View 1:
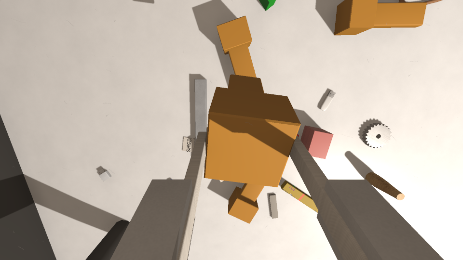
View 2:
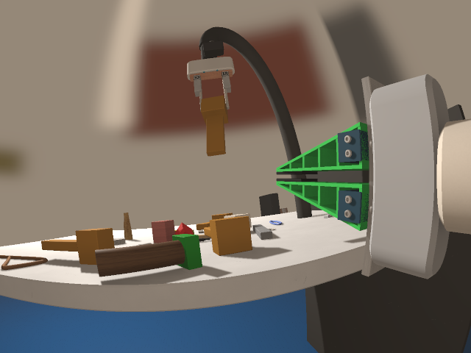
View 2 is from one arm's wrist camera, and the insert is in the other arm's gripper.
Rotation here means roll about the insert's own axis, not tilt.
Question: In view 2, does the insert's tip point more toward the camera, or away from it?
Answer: Toward
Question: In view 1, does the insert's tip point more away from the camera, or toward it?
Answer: Away
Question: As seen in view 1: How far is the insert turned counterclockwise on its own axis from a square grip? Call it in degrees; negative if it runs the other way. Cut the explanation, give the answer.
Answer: -7
